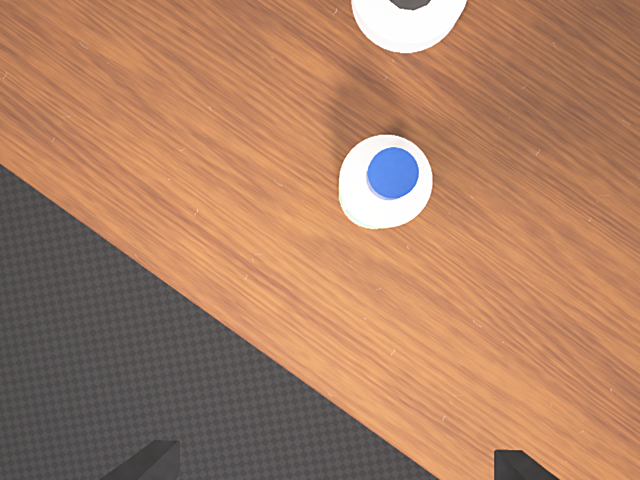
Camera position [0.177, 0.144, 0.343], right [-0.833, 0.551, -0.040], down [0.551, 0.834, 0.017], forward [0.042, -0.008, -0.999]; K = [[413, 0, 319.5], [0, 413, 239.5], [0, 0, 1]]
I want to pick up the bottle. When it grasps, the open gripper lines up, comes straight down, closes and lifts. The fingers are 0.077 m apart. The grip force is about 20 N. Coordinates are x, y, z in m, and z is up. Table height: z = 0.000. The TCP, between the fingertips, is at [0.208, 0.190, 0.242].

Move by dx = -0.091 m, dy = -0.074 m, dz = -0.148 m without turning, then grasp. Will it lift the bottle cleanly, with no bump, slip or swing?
No
